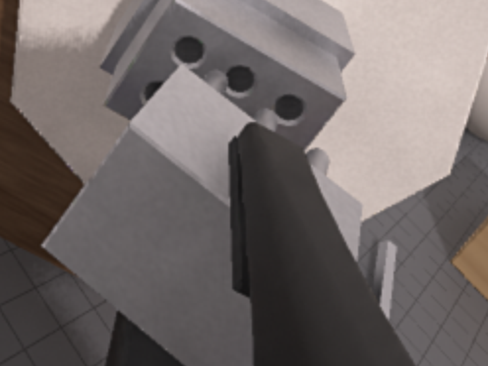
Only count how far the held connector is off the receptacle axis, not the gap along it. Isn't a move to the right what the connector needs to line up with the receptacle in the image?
No

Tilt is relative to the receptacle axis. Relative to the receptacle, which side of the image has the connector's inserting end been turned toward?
Right

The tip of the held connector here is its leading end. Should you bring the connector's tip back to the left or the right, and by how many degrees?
The left, 13°

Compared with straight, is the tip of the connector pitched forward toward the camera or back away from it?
The tip is pitched back away from the camera.

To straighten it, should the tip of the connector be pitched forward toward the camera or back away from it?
The tip should be pitched forward toward the camera.

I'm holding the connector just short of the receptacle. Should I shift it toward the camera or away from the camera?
I should shift it toward the camera.
